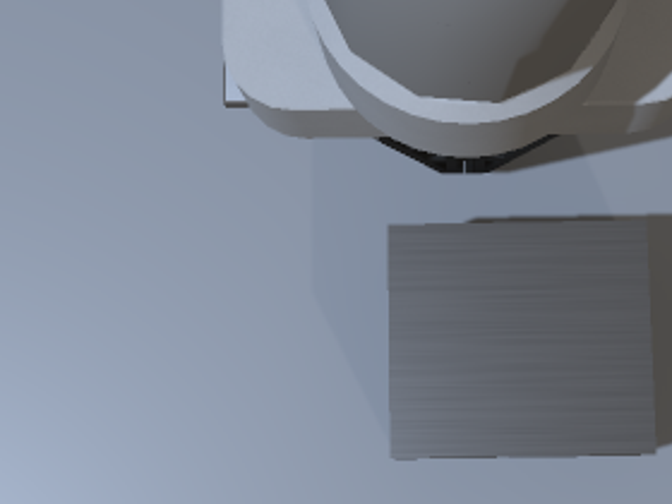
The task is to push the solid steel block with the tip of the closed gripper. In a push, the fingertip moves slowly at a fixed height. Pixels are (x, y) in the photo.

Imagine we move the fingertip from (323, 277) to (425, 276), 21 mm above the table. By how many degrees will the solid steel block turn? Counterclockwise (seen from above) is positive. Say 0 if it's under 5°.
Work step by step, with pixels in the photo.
In the photo, it goes mostly right.
The center of mass is at (516, 344).
The push's line passes above the center of mass.
Pushing right, above the center of mass, turns it clockwise.
Answer: -12
